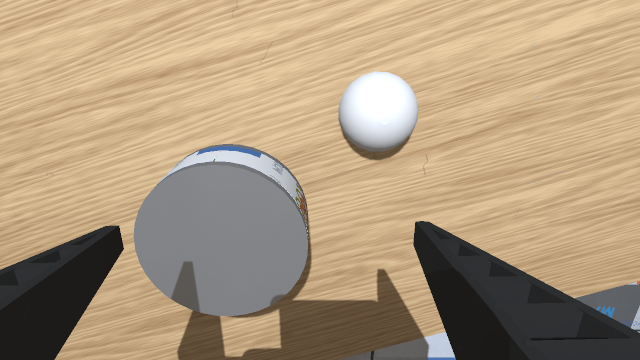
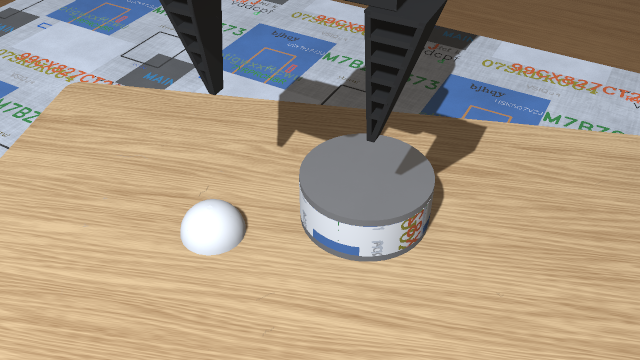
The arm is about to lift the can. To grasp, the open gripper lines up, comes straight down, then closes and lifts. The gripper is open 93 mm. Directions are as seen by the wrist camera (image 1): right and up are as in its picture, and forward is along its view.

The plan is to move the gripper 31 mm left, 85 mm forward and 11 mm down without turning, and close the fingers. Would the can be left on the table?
No

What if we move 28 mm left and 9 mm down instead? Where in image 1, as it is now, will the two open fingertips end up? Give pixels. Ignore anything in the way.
(32, 265) and (327, 260)

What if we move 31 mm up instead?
(121, 140) and (414, 137)

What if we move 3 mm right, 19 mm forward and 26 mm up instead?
(154, 159) and (409, 156)
